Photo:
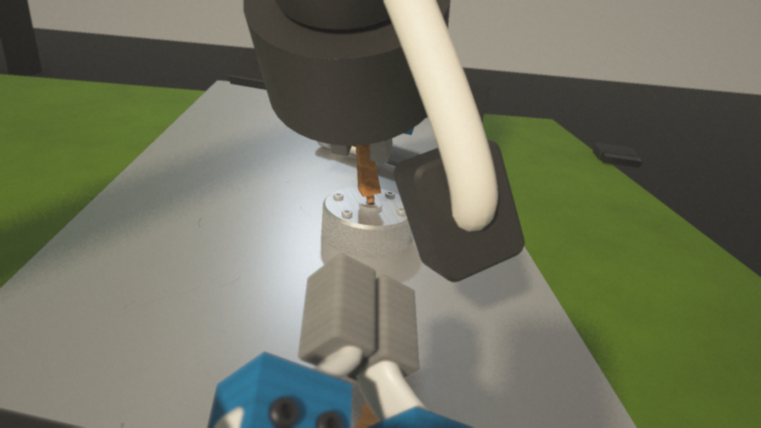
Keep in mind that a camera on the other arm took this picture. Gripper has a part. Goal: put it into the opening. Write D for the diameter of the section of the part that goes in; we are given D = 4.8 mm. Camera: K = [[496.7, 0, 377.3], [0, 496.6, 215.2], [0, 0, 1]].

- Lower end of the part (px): (370, 201)
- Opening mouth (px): (370, 202)
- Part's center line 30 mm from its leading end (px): (364, 153)
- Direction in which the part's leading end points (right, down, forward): [0.11, 0.89, 0.45]
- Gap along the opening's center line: 0.6 mm
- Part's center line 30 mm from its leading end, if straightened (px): (375, 153)
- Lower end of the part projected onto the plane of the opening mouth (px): (370, 202)

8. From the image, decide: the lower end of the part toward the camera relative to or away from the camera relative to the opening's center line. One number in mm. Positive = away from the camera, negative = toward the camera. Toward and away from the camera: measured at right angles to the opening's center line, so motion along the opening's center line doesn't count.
1.1

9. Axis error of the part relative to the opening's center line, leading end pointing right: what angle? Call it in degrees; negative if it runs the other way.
12

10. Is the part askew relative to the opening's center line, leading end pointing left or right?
Right
